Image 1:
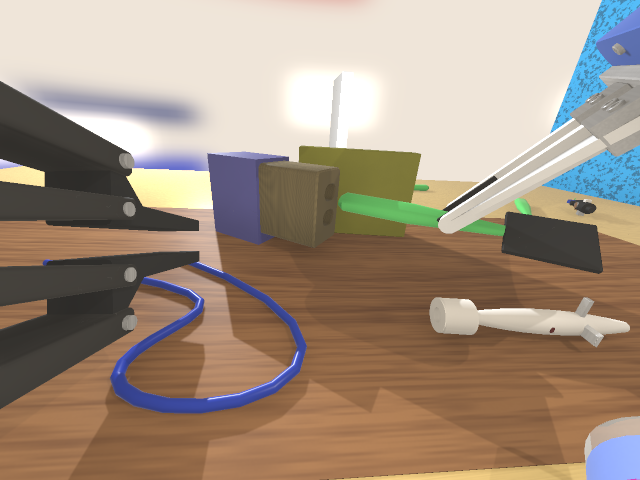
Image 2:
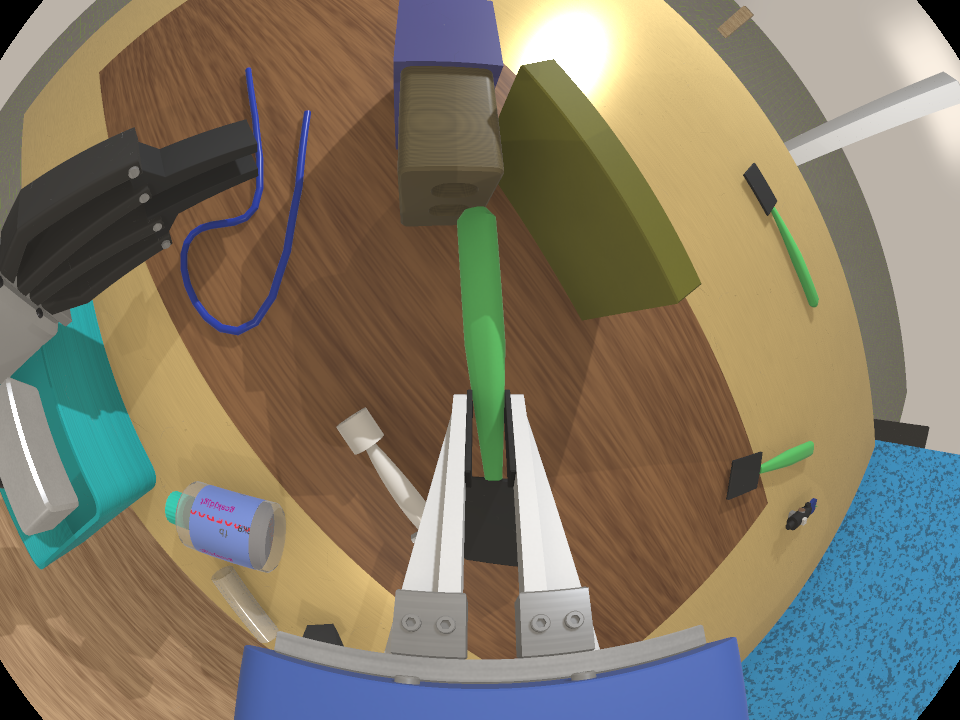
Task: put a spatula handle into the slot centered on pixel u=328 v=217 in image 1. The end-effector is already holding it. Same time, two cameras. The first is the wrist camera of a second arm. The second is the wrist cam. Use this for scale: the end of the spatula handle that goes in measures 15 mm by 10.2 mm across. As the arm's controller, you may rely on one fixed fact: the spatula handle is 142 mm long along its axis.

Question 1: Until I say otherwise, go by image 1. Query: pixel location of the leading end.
[340, 200]
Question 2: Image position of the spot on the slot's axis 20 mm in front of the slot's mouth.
[353, 222]
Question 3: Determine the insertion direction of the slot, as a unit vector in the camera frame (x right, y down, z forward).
[-0.87, -0.24, 0.43]
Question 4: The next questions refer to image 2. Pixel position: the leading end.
[475, 210]
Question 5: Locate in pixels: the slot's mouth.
[449, 210]
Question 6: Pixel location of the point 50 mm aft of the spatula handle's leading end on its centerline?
[484, 341]
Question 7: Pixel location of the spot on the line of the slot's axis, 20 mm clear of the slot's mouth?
[451, 256]
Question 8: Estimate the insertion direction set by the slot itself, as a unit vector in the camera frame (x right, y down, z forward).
[-0.07, -1.00, -0.03]
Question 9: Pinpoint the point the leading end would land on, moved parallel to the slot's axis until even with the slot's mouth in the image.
[474, 198]
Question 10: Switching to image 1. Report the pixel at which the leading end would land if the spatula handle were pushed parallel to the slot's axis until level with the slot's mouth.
[334, 199]
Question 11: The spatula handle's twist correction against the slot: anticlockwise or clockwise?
The twist correction is clockwise.
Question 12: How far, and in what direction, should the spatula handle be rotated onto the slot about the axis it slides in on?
31 degrees clockwise
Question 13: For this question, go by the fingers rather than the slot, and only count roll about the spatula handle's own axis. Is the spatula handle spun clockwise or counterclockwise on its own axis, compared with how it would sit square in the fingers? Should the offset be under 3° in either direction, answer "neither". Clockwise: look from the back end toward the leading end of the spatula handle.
counterclockwise
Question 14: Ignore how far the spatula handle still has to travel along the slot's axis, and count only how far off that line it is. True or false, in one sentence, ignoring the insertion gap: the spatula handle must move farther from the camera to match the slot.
False, it must not move farther from the camera.
